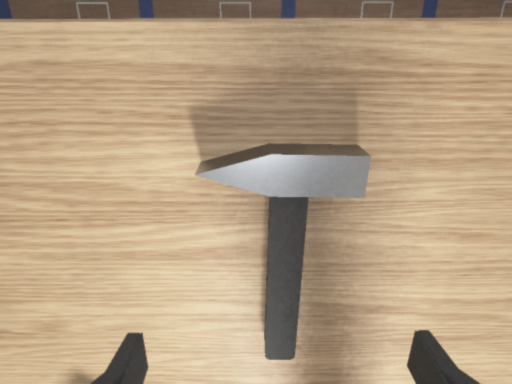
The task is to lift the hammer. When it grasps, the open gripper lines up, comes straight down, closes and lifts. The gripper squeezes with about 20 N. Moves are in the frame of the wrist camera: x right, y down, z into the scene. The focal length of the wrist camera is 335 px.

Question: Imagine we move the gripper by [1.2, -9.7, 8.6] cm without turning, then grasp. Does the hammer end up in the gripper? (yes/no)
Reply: no

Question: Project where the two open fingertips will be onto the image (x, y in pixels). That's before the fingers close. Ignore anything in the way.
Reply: [206, 143] and [369, 143]

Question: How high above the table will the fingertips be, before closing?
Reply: 1.4 cm

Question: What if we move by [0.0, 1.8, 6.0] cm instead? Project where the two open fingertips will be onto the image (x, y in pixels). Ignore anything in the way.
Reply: [178, 333] and [363, 331]
